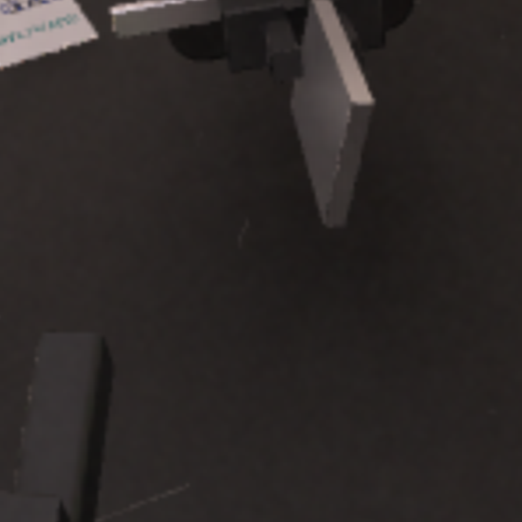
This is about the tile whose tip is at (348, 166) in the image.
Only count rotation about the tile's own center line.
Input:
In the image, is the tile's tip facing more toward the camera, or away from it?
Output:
toward
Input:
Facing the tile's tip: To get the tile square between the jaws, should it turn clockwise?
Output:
no
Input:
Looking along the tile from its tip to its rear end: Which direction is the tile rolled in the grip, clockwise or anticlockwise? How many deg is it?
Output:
clockwise, 17°
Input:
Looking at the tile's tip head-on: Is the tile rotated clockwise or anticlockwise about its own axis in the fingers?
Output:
clockwise
